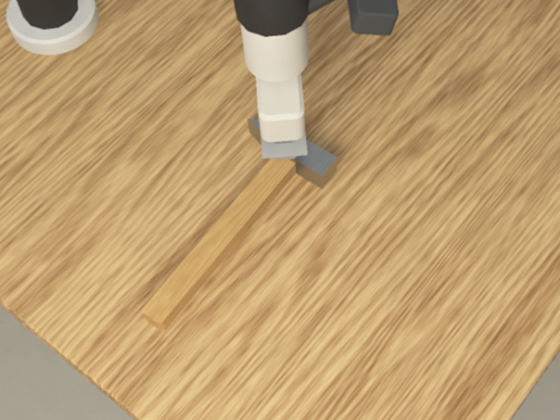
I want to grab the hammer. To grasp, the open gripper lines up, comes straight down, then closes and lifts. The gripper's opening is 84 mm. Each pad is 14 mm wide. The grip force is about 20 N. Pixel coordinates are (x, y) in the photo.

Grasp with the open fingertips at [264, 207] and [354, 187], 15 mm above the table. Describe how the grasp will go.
A finger hits the hammer on the way in.
